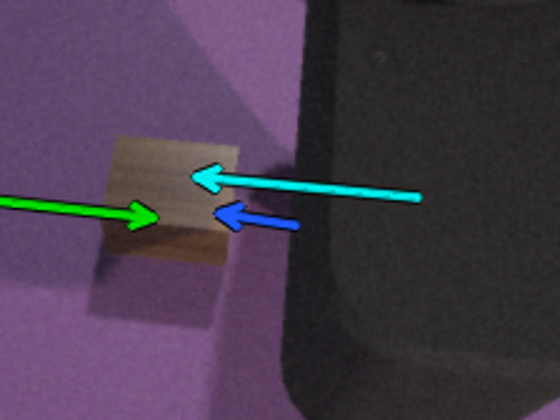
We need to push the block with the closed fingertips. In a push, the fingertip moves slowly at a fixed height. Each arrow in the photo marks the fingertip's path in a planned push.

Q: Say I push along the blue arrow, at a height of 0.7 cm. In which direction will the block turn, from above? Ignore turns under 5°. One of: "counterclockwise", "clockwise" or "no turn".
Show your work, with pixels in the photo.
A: The push goes from (296, 225) to (219, 213).
In the photo, it goes mostly left.
The center of mass is at (172, 201). Projected to the push's height, it's at (172, 206).
The push's line passes through the center of mass.
Pushing left, through the center of mass, slides it with almost no turn.
Answer: no turn
